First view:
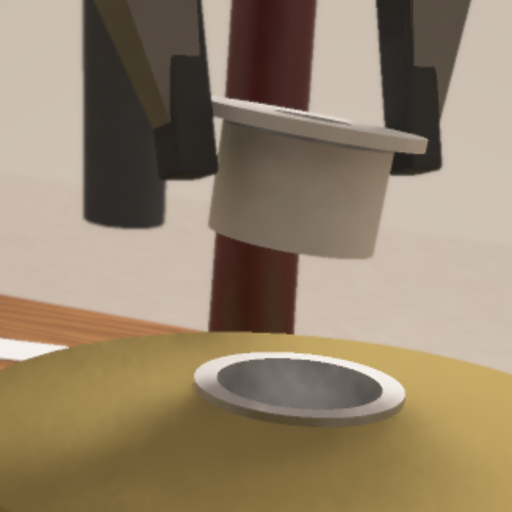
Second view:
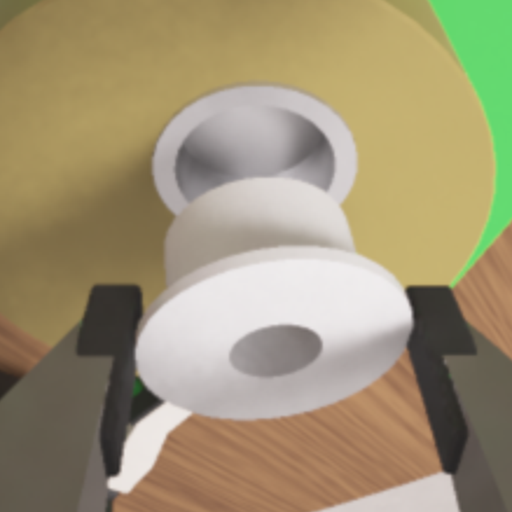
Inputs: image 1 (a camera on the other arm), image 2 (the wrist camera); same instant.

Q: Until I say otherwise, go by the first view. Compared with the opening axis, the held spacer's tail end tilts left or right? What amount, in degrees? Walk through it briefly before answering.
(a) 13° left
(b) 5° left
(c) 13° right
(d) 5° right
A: Leading end at [290, 239]
10 mm back along its center line: [301, 175]
If it were straight, that would be at [296, 174]
The difference has a component of 5.7 px right
At about 6.32 px/mm, that's 5.7 / 6.32 = 0.9 mm
Its tail end leans asin(0.9 / 10) = 5° that way, so its leading end points left
Answer: d

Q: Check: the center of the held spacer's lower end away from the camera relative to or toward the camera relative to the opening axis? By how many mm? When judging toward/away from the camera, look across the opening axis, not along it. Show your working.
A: The first view: leading end at [290, 239], opening at [299, 382]
The second view: leading end at [257, 245], opening at [255, 170]
Let g be the gap along the axis, d the offset away from the first view's camera, and s the offset to the right in the first view
s ≈ -3.5 mm
In the first view it looks 22.7 mm out along the axis: 0.96 g + 0.29 d = 22.7
In the second view it looks 11.0 mm out along the axis: 0.65 g - 0.59 d + 0.48 s = 11.0
Solving: g = 22.6 mm, d = 3.4 mm
Answer: Away, 3.4 mm

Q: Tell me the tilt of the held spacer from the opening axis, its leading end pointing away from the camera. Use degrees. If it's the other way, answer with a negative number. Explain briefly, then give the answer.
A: If it were straight, the held spacer would be seen about 80° from end-on
It's seen about 82° from end-on
Its tail end leans 82 - 80 = 2° away from the camera, so its leading end points toward the camera
Answer: -2

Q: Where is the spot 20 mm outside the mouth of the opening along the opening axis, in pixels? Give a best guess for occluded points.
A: [310, 261]

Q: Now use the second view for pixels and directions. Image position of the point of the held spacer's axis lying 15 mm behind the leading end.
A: [272, 328]

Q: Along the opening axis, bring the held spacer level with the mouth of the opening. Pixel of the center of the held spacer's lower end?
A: [250, 149]

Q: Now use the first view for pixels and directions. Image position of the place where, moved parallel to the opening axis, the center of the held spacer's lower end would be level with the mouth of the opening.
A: [279, 374]
